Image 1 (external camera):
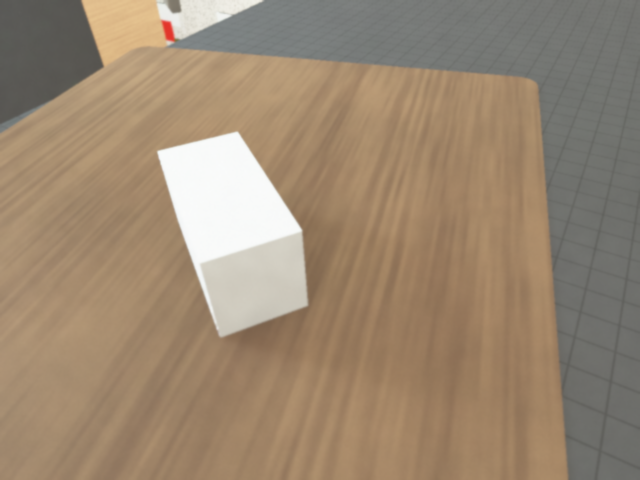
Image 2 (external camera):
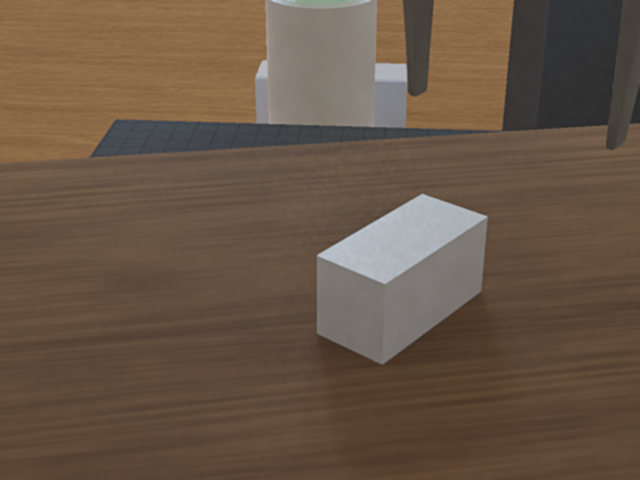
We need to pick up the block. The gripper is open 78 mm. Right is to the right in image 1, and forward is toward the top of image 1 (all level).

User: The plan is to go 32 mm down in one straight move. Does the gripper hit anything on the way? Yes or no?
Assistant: No
